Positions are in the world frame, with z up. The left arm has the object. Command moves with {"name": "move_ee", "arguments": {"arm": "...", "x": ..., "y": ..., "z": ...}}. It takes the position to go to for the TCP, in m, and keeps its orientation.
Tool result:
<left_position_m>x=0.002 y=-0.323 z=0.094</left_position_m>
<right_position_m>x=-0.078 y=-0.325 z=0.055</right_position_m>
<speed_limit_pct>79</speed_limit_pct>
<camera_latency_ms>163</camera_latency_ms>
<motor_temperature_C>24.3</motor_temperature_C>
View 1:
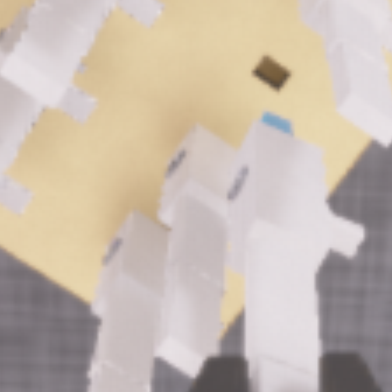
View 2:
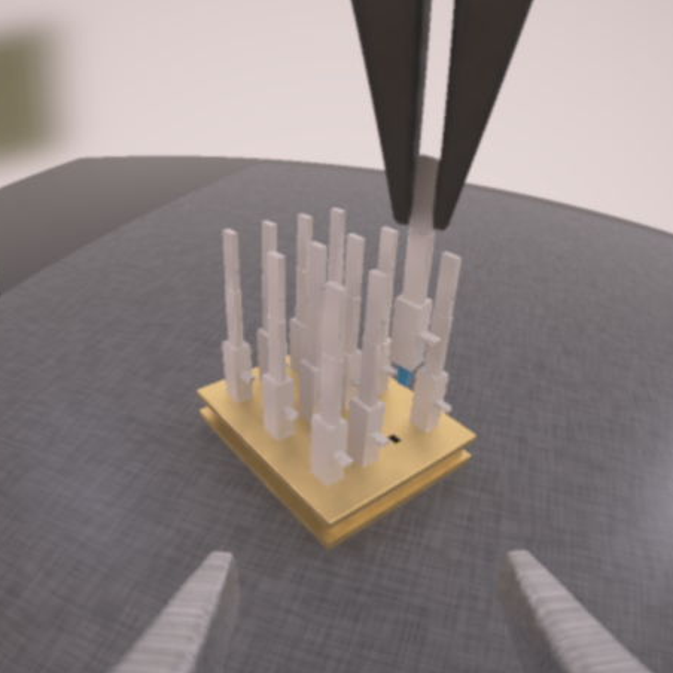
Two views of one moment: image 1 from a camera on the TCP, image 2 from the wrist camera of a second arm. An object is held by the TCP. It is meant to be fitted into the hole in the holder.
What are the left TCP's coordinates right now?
x=0.002 y=-0.323 z=0.094

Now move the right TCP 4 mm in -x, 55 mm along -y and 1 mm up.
{"name": "move_ee", "arguments": {"arm": "right", "x": -0.082, "y": -0.380, "z": 0.056}}

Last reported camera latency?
163 ms
